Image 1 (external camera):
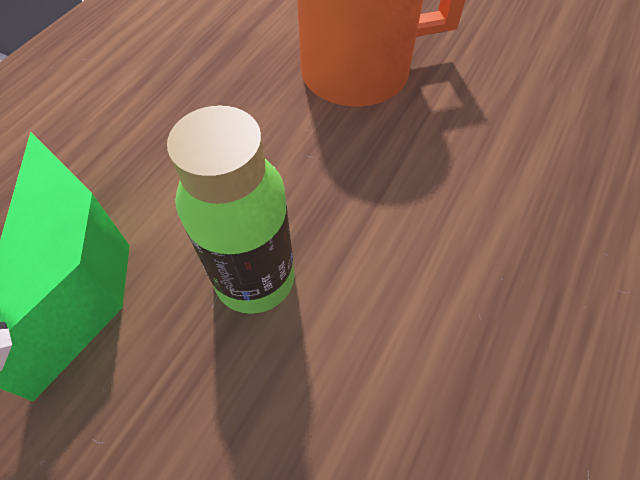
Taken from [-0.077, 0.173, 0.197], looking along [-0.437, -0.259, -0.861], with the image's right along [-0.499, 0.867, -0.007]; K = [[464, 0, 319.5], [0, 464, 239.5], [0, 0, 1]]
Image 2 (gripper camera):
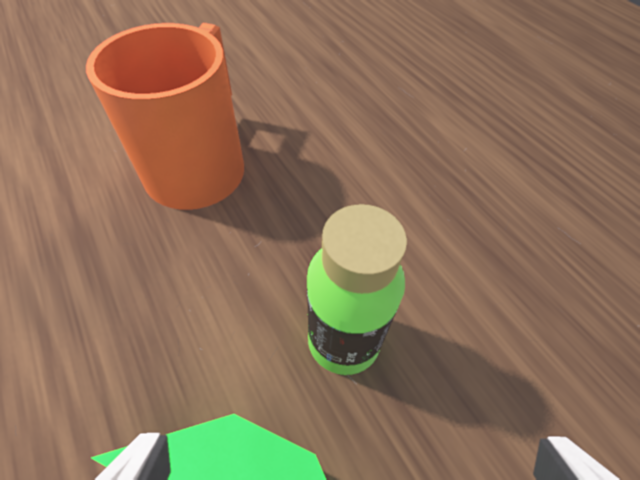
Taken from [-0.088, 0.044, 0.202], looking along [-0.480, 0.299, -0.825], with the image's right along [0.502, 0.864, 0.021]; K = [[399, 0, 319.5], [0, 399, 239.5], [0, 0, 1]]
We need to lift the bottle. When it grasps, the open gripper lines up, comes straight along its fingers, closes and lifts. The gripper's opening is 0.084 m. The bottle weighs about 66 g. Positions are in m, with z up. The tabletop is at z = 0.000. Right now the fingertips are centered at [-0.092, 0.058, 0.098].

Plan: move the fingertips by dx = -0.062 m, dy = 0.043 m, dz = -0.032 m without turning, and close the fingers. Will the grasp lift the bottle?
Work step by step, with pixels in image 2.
Open fingertips: [249, 251] and [458, 254]
Their height above the table: 0.067 m
Way in: clear.
The fingers overlap it by 0.035 m from their tips.
Width at the pads: 0.036 m
Once gripped, the pads press on it about 25° from head-on.
Weight: about 66 g
Center of mass: [351, 303]
The pads can hold that.
Answer: Yes

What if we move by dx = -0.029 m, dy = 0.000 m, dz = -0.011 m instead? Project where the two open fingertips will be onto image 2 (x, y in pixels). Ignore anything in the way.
[148, 357] and [440, 360]

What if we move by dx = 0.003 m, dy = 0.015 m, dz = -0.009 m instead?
[241, 434] and [566, 436]

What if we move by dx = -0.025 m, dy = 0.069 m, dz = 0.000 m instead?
[362, 248] and [630, 252]

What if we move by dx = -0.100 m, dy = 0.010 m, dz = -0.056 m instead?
[157, 248] and [335, 251]

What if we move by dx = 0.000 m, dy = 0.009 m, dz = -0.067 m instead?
[245, 462] and [468, 463]

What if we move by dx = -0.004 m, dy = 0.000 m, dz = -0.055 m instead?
[212, 461] and [453, 463]
